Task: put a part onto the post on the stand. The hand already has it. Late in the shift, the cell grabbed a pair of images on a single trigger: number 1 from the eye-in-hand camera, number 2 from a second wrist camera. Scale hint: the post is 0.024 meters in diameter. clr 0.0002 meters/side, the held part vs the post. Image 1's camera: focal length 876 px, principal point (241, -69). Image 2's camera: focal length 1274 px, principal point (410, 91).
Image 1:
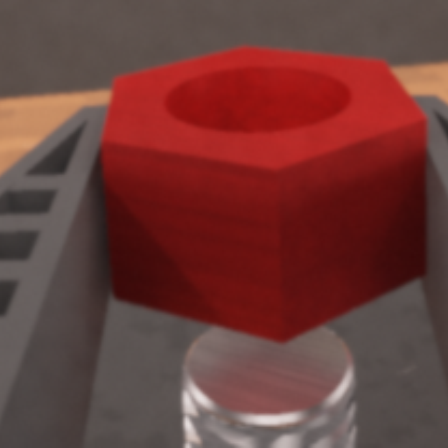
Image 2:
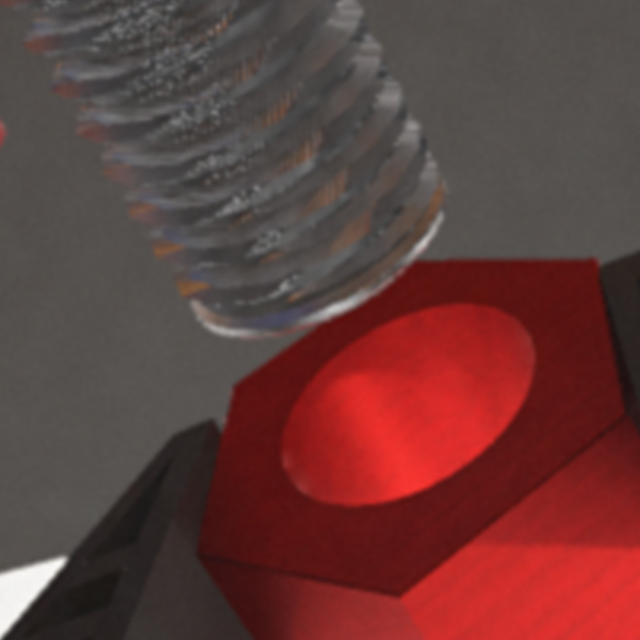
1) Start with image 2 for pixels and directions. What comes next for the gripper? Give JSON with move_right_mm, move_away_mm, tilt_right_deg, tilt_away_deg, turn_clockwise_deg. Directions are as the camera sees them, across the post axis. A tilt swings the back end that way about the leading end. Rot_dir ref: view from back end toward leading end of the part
{"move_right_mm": 0.0, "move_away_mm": -0.2, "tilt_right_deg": 0, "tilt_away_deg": 0, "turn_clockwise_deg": 0}
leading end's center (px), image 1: (263, 242)
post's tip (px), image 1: (267, 359)
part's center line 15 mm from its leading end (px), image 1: (259, 135)
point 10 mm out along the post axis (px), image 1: (265, 292)
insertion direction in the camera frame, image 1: [0.04, 0.99, 0.16]
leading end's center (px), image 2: (405, 396)
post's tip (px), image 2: (322, 247)
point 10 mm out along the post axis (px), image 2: (372, 337)
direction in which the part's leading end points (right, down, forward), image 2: [-0.41, -0.82, -0.39]
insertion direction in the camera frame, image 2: [-0.40, -0.83, -0.39]
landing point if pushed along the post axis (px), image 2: (322, 246)
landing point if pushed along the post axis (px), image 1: (267, 358)
